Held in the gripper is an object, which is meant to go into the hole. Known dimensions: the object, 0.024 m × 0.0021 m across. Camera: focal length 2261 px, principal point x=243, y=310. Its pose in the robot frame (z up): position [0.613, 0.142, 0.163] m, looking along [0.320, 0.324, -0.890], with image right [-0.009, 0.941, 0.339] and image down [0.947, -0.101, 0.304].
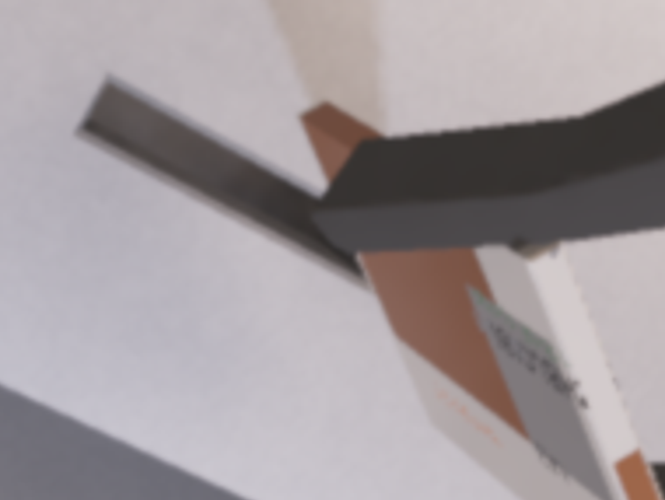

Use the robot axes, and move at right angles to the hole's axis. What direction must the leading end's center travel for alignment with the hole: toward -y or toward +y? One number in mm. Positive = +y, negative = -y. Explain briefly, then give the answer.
Move to the right ≈ -4.9 mm, along [-0.01, 1.00, 0.00]
Move toward the bottom of the picture ≈ -2.8 mm, along [1.00, 0.01, 0.00]
y: -4.9 × 1.0 + -2.8 × 0.01 = -4.9 mm
So: -4.9
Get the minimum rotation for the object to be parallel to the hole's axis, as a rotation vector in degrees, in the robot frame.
[0, 0, 0]
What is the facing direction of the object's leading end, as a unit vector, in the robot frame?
[0.00, 0.00, -1.00]
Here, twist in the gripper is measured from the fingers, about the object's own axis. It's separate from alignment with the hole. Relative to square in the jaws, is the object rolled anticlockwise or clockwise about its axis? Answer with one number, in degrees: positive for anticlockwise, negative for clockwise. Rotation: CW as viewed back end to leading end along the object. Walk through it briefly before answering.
Across its leading end, its midline runs from x=364, y=274 to x=391, y=258
Square in the fingers, that would run from x=366, y=277 to x=390, y=255
So it's rolled about 14° clockwise
So: -14
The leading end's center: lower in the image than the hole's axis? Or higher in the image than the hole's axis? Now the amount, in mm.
2.8 mm lower
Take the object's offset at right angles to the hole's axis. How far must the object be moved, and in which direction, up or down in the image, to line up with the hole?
2.8 mm up
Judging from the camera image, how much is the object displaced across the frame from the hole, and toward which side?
4.9 mm toward the right
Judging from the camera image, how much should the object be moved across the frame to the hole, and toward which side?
4.9 mm toward the left
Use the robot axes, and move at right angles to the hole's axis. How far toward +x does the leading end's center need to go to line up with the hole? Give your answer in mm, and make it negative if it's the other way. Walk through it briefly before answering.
Move to the right ≈ -4.9 mm, along [-0.01, 1.00, 0.00]
Move toward the bottom of the picture ≈ -2.8 mm, along [1.00, 0.01, 0.00]
x: -4.9 × -0.01 + -2.8 × 1.0 = -2.8 mm
So: -2.8
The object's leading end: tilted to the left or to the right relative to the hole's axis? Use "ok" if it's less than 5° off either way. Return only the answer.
ok
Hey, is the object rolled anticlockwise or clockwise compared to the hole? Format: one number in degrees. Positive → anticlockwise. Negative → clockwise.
-34
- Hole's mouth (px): x=254, y=192
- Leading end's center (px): x=378, y=266
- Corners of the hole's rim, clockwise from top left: x=110, y=83, x=413, y=249, x=387, y=293, x=83, y=131
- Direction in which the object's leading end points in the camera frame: [-0.34, -0.30, 0.89]
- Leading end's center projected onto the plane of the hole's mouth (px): x=322, y=225
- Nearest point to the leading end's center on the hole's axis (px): x=306, y=231
